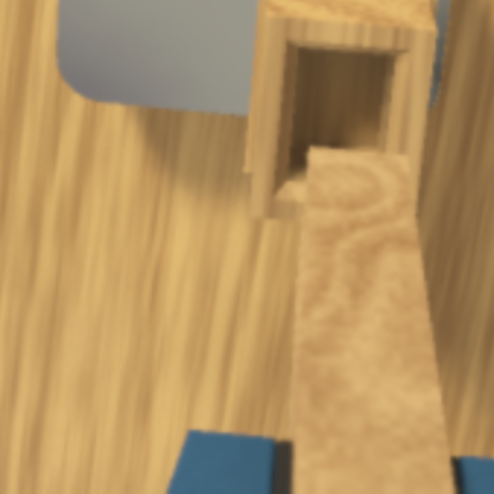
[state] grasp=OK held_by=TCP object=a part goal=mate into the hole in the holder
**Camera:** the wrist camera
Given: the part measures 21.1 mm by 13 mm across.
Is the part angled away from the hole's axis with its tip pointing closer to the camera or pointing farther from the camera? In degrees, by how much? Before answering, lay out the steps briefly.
If it were straight, the part would be seen about 35° from end-on
It's seen about 35° from end-on
Its tail end leans 35 - 35 = 0°
So: 0 degrees
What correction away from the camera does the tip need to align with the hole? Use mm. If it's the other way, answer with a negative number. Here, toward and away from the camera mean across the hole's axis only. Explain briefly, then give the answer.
Tip at (350, 222), hole at (340, 125)
Gap along the axis ≈ 20.9 mm
Pushed straight in, it lands at (348, 137)
Its miss has a component of 12.0 px farther from the camera
Scale that way ≈ 5.84 px/mm
Offset = 12.0 / 5.84 = 2.1 mm
So: -2.1
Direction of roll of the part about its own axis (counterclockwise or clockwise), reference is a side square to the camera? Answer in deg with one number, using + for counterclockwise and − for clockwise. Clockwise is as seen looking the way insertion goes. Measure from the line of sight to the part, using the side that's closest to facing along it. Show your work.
Across its tip, its midline runs from (303, 217) to (398, 226)
Square to the camera, that would run from (302, 222) to (399, 221)
So it's rolled about 7° clockwise
So: -7
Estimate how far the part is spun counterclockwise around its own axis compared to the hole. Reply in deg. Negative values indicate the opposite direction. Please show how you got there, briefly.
Across its tip, its midline runs from (303, 217) to (398, 226)
Matched to the hole, that would run from (303, 217) to (398, 226)
So it's rolled about 0°
So: 0
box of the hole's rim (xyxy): [286, 52, 397, 197]
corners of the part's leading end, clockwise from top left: (309, 146), (406, 155), (391, 295), (296, 286)
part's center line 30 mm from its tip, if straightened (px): (357, 408)
